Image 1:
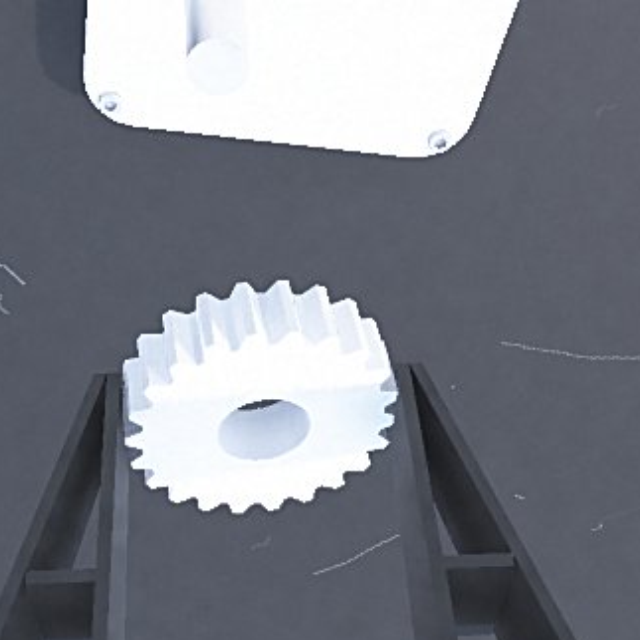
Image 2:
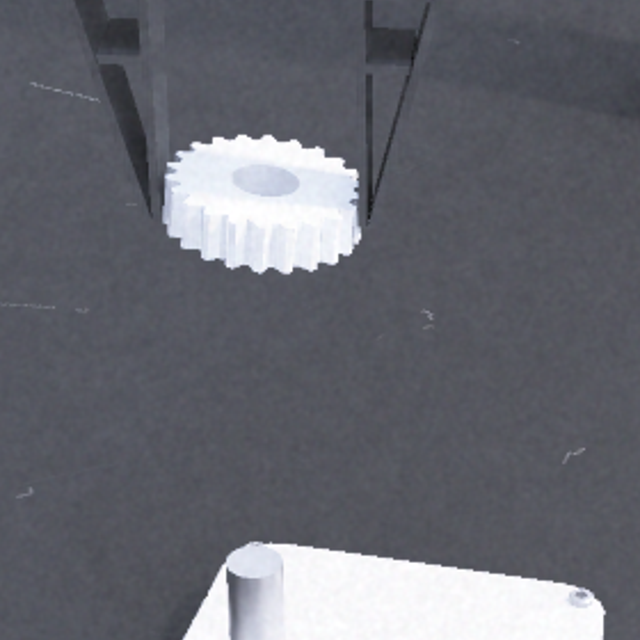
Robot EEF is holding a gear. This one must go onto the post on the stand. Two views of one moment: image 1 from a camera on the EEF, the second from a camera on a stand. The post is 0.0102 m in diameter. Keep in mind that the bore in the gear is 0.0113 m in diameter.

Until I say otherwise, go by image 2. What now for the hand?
Tilt the gear's tail end 6° left, pivoting on its leading end. Shift the gear 3.1 mm left and 1.0 mm toward the camera. Then slide it straight on.
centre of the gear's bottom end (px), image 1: x=253, y=379
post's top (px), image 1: x=217, y=68
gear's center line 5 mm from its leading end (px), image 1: x=259, y=411
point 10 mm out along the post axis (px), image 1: x=219, y=107
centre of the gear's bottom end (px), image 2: x=261, y=224
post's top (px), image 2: x=254, y=561
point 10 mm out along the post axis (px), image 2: x=252, y=514
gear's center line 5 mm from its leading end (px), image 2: x=264, y=197
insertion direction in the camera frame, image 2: [-0.02, 0.80, 0.60]
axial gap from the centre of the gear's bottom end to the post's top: 66.2 mm
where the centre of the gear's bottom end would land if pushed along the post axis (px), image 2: x=271, y=558
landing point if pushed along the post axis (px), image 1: x=236, y=59
